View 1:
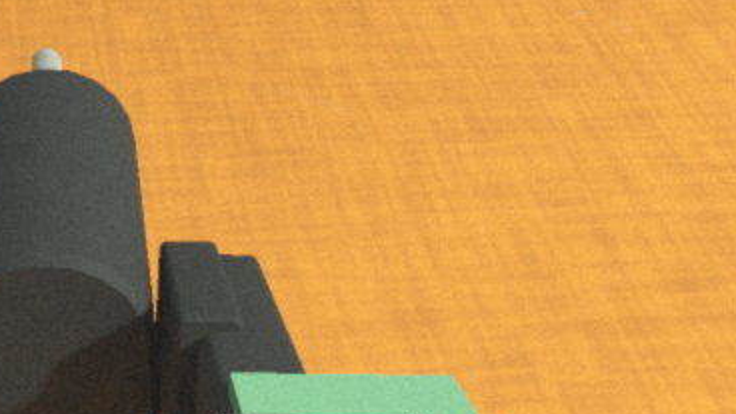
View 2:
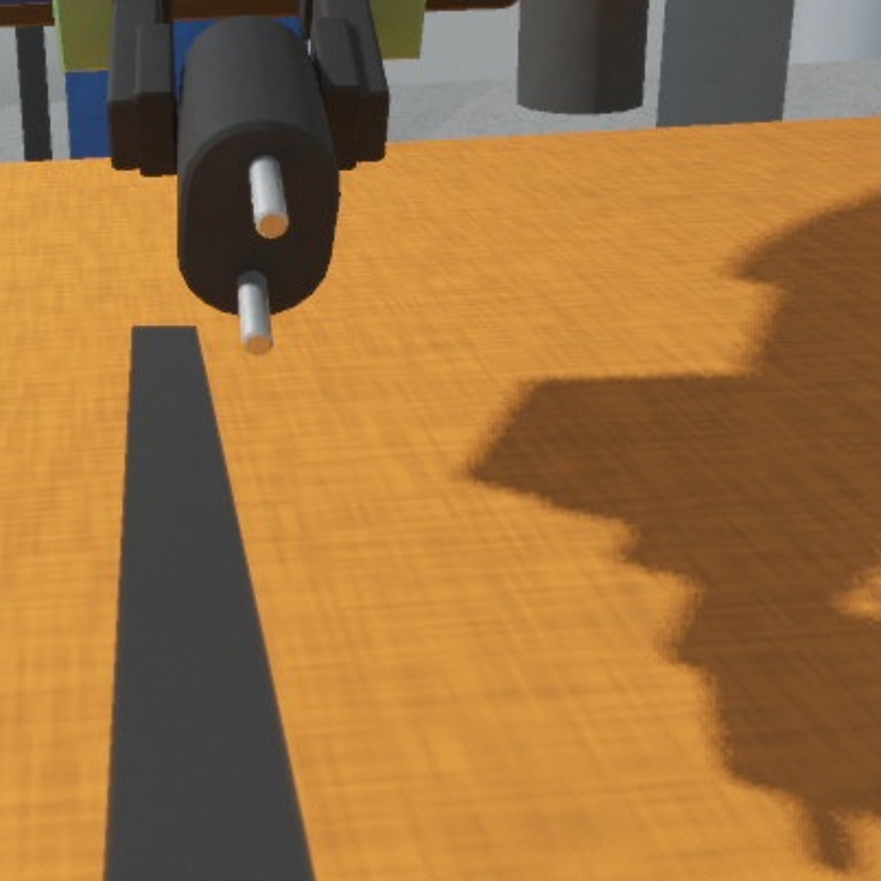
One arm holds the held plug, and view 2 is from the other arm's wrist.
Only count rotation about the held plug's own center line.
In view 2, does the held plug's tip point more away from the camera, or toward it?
Toward
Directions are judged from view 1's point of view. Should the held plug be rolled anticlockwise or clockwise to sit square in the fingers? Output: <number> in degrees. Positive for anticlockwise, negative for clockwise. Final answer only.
-6
